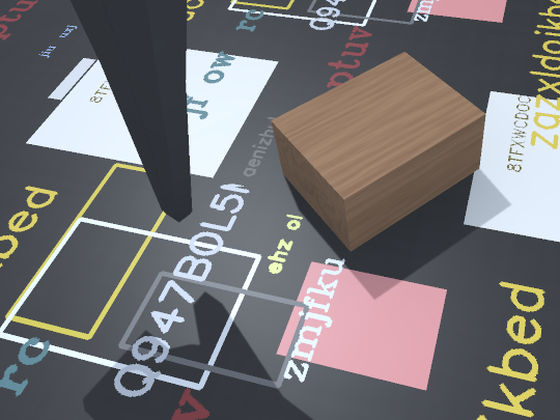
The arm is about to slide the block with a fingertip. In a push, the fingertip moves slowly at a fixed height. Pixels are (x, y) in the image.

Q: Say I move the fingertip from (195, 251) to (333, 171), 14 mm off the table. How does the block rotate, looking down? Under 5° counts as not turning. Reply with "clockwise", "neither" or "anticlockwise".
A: neither

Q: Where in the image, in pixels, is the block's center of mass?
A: (379, 145)
